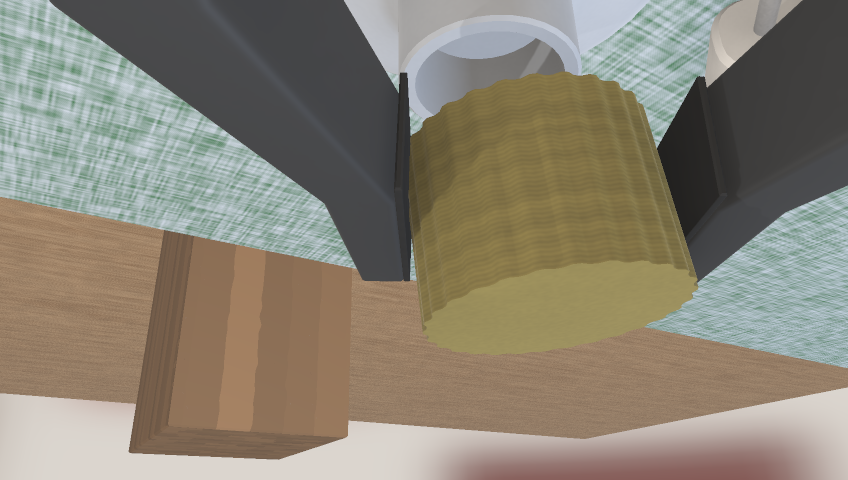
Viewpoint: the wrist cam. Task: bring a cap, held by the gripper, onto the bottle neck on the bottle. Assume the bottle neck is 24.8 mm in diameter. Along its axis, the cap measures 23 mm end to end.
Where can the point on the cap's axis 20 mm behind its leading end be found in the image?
(552, 294)

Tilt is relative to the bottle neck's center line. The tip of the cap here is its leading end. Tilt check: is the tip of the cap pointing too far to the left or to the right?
left

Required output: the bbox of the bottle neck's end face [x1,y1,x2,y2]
[402, 21, 578, 133]

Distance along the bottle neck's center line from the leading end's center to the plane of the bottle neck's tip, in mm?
10 mm

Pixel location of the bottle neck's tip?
(489, 84)

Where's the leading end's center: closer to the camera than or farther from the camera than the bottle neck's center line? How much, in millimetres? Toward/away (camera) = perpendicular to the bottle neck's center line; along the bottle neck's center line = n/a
farther, 1 mm

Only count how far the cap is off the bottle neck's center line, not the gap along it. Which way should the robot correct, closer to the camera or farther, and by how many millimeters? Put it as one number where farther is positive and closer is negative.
-1 mm

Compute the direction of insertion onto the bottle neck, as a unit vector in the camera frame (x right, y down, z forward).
[-0.02, -0.91, 0.42]

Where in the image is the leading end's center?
(522, 151)

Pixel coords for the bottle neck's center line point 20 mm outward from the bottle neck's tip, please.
(500, 214)

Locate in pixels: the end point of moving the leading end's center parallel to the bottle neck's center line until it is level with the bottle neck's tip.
(516, 86)

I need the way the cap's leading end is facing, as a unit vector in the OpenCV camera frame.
[-0.11, -0.90, 0.42]

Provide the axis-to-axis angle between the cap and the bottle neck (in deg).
5°
